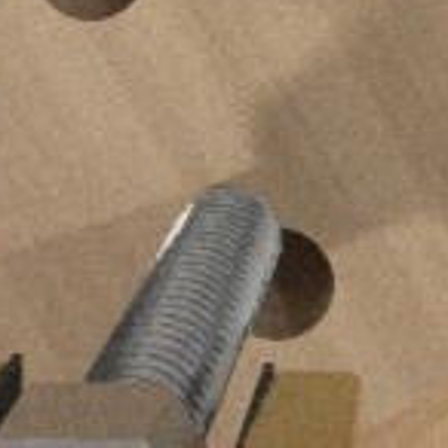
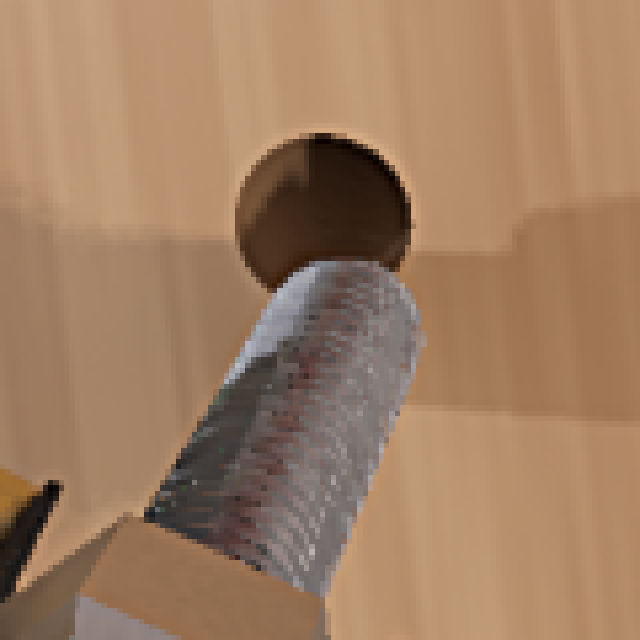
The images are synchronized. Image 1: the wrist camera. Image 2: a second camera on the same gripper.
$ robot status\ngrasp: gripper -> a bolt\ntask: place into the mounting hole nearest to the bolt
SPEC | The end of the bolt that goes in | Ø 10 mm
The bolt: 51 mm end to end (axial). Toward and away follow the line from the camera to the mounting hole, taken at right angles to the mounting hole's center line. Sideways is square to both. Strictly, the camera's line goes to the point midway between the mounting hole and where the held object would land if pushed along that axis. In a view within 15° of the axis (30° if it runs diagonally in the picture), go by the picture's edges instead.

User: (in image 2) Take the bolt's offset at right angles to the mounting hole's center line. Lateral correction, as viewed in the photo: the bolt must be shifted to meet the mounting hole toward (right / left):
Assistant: Left

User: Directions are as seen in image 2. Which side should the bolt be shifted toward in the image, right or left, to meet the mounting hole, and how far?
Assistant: Left, 4 mm

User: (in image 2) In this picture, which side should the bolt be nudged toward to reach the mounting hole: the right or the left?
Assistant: It should be nudged toward the left.

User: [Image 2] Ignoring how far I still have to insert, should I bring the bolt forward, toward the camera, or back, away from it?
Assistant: I should bring it forward.

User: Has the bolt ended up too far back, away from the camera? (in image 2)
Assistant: Yes
